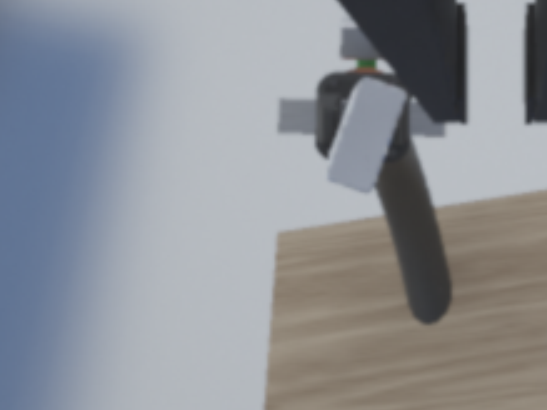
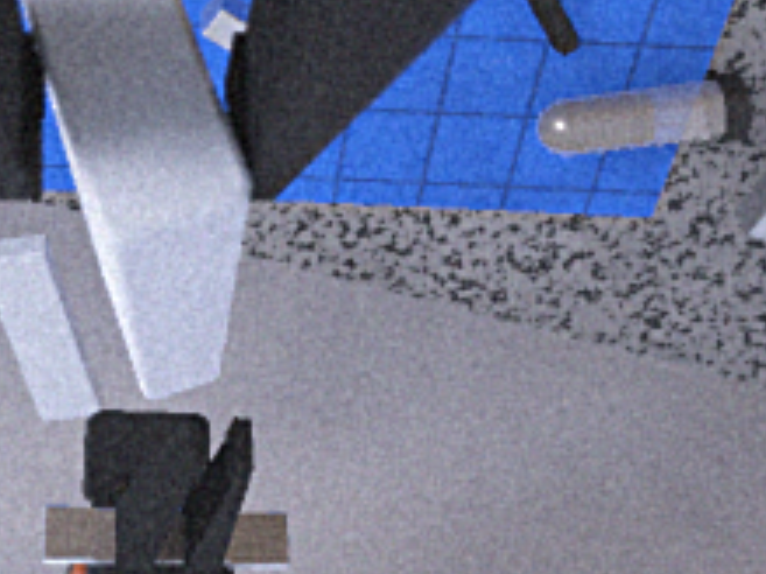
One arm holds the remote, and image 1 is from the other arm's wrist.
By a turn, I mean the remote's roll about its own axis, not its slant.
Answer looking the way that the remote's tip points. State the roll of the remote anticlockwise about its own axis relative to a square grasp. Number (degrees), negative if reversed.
18
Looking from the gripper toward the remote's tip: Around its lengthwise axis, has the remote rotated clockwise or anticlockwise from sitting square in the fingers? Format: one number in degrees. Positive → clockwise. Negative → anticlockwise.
-18
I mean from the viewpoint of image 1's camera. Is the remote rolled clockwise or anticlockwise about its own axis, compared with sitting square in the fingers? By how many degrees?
18° clockwise
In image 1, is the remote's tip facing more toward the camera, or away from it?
Toward
